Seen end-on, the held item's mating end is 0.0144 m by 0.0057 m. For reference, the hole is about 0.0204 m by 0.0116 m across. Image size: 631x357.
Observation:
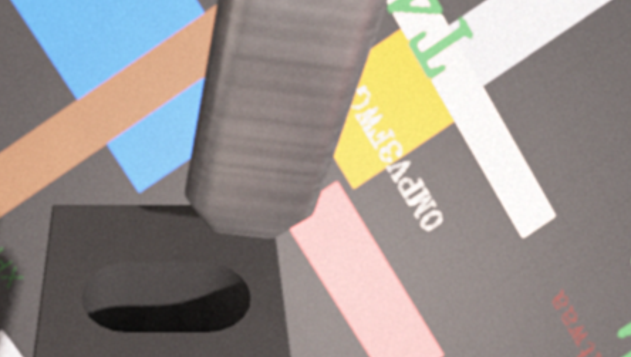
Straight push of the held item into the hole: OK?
Not yet. Tilt the held item's rear end 6° left, pivoting on its leading end. Turn it 3° counterclockwise, as seen from its rear end. Shift the held item 8.5 mm left. Then guide it straight in.
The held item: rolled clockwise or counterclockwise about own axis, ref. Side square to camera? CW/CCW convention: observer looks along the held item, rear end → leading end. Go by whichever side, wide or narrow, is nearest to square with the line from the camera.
counterclockwise
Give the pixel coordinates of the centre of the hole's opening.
(166, 296)
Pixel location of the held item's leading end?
(243, 224)
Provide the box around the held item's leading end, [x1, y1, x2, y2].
[205, 211, 281, 238]
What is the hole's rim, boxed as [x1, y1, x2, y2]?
[82, 262, 250, 332]
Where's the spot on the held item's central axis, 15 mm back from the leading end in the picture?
(271, 115)
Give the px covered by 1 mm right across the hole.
8.3
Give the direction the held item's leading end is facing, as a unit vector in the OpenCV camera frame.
[-0.11, 0.61, 0.79]
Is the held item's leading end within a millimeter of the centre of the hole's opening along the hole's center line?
no
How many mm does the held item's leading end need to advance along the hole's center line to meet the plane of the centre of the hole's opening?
10.2 mm
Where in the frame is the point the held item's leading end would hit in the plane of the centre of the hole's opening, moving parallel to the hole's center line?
(237, 287)
